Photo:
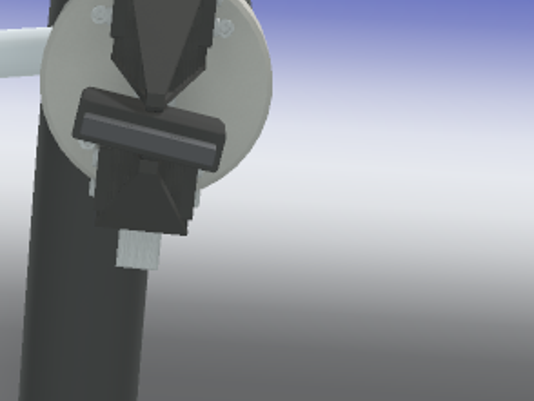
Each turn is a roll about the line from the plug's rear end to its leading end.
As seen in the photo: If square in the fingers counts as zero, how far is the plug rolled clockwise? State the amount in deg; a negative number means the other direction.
8
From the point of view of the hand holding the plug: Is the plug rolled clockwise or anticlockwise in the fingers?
anticlockwise
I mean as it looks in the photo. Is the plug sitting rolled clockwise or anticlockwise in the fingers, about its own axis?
clockwise
